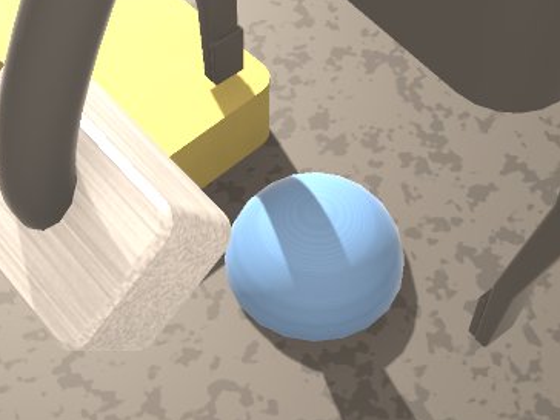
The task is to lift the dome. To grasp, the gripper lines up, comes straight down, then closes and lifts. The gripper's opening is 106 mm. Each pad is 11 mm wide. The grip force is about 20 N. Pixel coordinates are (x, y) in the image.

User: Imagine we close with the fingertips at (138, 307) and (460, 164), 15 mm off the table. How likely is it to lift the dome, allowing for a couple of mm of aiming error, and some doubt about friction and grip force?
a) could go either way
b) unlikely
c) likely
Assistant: a
